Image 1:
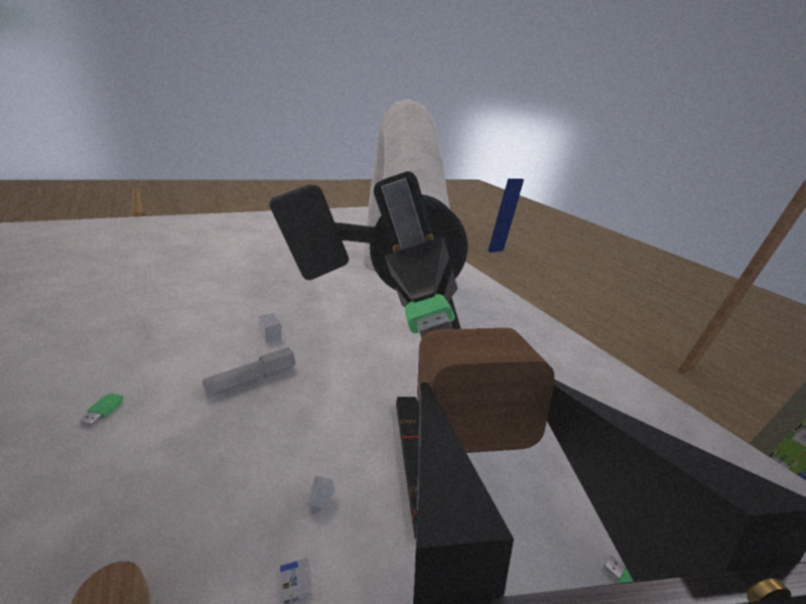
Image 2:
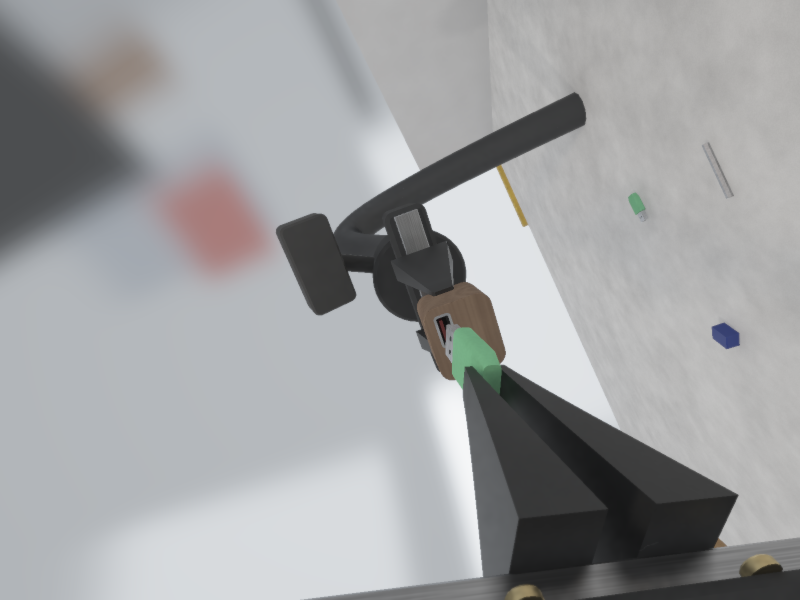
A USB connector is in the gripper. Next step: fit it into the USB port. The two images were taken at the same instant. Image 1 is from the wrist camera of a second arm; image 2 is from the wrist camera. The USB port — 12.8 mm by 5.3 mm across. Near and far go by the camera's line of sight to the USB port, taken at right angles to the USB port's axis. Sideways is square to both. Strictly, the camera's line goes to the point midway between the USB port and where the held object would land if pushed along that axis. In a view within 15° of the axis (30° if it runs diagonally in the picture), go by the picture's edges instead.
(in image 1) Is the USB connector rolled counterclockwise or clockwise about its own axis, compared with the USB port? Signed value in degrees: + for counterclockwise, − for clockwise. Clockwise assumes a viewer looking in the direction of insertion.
-19
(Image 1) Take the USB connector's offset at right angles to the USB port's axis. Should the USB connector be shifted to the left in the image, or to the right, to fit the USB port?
It should be shifted to the right.
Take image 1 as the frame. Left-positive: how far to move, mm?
-2 mm
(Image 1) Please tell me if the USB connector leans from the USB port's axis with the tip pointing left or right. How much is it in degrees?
left, 1°
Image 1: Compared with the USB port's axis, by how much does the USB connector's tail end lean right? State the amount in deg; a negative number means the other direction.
1
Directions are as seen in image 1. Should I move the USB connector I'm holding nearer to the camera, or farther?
I should move it farther.
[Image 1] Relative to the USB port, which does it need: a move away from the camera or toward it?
away
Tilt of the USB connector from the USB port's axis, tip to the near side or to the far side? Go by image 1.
near side
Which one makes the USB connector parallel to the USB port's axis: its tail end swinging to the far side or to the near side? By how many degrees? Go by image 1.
near side, 6°
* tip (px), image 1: (435, 330)
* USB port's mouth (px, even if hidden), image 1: (451, 351)
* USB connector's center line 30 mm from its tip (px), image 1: (425, 307)
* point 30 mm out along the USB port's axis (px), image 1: (433, 316)
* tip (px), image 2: (451, 339)
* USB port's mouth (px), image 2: (446, 330)
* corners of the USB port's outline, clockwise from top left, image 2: (435, 319), (447, 314), (456, 341), (444, 346)
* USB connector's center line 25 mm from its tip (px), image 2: (475, 369)
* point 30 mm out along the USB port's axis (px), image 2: (464, 360)
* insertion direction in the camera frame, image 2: [-0.07, -0.24, 0.97]
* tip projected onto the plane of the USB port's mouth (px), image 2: (443, 326)
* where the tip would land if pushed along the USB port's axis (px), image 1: (445, 350)
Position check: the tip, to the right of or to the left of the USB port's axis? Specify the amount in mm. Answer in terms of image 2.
0 mm
